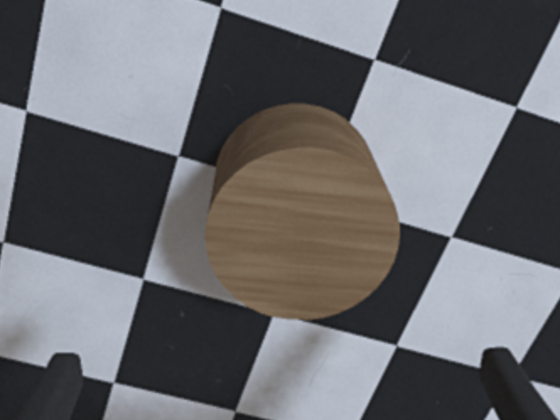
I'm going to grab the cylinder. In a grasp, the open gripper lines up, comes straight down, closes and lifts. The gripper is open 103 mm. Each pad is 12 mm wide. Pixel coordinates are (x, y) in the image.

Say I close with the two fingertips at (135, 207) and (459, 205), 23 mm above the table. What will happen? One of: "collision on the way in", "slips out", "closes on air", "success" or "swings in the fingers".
success
